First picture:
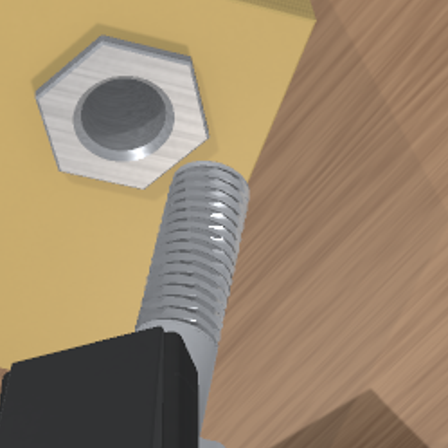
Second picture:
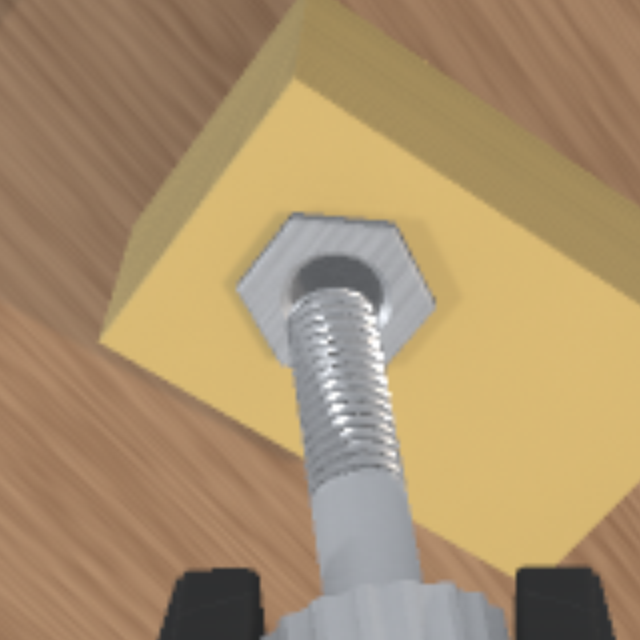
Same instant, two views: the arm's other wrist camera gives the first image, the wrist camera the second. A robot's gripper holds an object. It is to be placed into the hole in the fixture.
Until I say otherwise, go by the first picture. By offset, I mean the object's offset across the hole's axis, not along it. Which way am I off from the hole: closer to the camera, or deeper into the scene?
Closer to the camera.
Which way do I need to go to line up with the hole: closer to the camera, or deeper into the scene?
Deeper into the scene.
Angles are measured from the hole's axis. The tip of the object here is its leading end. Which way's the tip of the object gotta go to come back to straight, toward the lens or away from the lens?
Away
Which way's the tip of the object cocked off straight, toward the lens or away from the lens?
Toward
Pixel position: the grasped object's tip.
[211, 185]
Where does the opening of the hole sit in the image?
[123, 119]
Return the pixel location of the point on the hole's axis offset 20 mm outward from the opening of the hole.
[132, 208]
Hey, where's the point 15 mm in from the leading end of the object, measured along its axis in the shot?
[189, 282]
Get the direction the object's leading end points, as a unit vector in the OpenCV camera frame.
[0.18, -0.77, 0.61]
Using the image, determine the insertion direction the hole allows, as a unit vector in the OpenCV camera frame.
[-0.09, -0.60, 0.79]
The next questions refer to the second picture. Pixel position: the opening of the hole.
[336, 300]
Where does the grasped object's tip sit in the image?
[330, 315]
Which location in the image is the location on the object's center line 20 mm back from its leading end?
[353, 466]
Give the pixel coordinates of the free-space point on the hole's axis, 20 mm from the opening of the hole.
[328, 393]
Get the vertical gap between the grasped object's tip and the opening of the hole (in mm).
19.6
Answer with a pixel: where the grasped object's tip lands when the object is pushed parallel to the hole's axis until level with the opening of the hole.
[338, 227]
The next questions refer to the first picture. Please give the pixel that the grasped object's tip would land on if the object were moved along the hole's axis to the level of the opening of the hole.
[196, 99]
